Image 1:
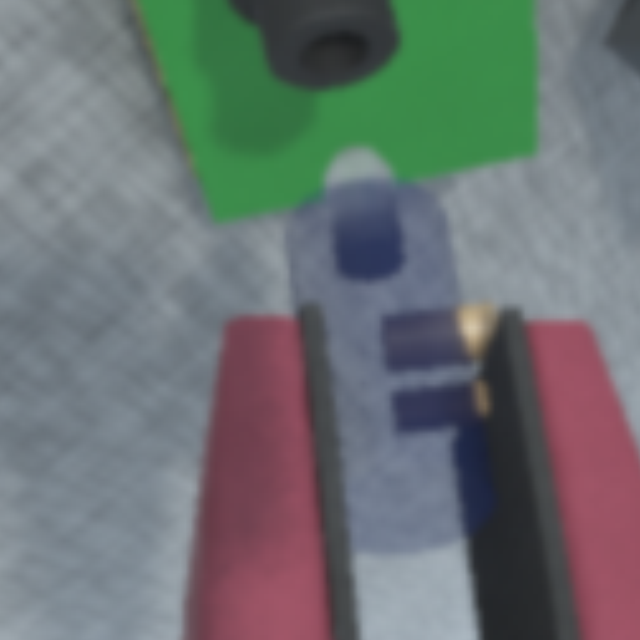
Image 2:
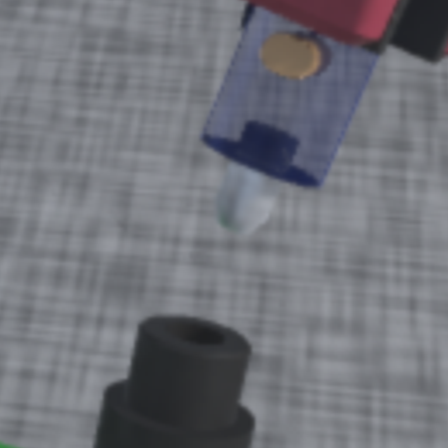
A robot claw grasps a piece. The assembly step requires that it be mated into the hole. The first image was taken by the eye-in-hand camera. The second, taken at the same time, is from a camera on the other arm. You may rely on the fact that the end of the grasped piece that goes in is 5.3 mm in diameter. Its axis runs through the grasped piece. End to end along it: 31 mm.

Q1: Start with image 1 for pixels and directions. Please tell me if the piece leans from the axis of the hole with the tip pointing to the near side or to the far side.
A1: far side
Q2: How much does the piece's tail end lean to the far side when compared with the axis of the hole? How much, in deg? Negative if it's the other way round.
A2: -10
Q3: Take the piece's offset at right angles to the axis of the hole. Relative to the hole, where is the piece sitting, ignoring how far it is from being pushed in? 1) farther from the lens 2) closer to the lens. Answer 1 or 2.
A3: 2
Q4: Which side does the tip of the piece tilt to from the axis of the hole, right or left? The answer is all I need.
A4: right
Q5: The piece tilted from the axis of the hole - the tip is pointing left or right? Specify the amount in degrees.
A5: right, 4°
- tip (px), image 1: x=355, y=161
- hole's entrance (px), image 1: x=335, y=53
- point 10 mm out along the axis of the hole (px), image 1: x=361, y=157
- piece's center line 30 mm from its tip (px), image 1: x=404, y=497
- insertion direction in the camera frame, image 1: [-0.11, -0.92, 0.38]
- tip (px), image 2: x=232, y=227
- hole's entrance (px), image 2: x=195, y=333
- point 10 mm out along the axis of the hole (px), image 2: x=217, y=235
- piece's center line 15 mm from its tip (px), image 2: x=296, y=78
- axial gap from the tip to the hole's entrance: 11.0 mm
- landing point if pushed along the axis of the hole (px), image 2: x=208, y=335
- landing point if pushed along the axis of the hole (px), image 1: x=326, y=46
